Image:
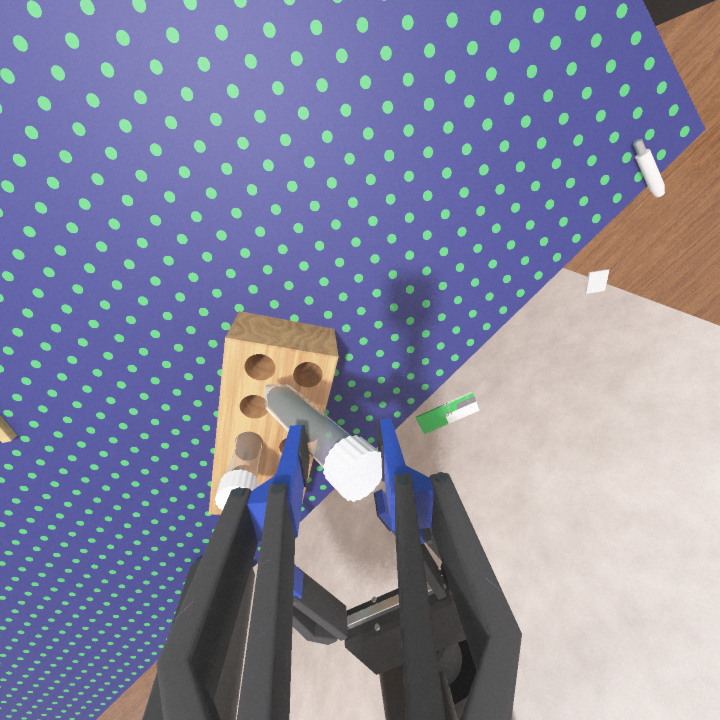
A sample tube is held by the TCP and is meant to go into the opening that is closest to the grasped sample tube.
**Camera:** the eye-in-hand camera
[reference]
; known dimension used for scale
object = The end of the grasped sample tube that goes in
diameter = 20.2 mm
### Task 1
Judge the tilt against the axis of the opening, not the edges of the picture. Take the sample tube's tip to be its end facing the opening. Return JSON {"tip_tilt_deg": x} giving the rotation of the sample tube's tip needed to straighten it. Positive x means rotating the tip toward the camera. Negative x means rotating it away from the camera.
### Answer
{"tip_tilt_deg": 12.8}

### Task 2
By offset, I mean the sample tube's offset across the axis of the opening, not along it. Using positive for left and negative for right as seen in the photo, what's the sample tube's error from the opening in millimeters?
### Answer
-8.1 mm

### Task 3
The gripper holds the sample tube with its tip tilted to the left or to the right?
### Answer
The tip is tilted to the left.

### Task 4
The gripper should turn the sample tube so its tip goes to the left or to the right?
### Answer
So the tip goes to the right.
